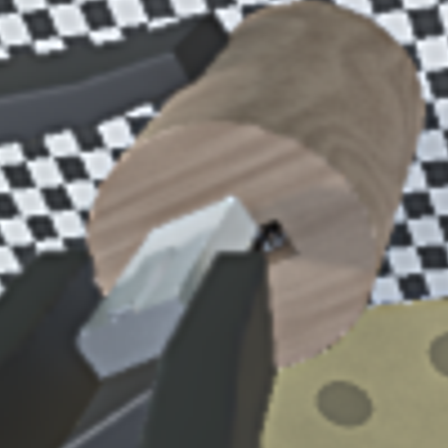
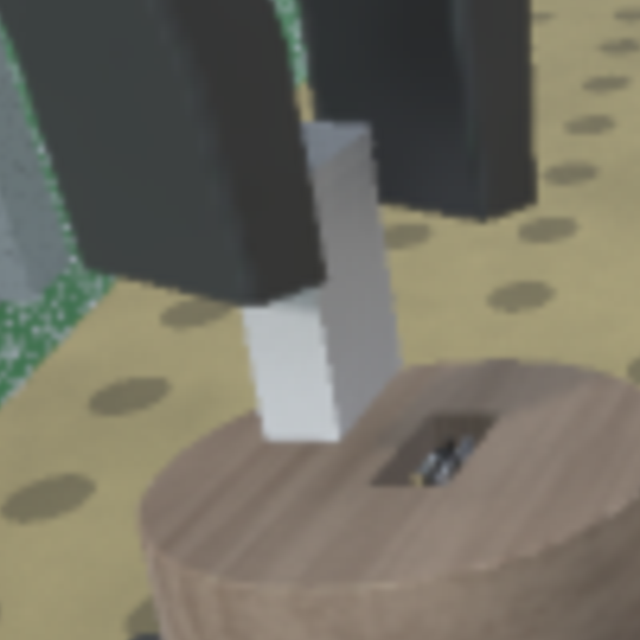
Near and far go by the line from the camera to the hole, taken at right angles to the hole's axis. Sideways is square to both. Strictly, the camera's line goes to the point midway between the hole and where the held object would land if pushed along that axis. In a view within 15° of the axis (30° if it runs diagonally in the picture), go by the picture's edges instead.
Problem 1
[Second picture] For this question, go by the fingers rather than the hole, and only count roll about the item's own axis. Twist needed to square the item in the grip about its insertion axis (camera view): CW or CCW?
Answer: CW
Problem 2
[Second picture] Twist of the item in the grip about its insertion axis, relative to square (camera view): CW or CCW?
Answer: CCW
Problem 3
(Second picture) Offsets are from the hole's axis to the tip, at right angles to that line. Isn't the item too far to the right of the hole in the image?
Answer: No
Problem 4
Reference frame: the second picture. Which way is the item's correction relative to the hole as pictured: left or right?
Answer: Right
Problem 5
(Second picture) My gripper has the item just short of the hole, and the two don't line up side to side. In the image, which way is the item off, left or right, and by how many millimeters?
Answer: Left, 8 mm
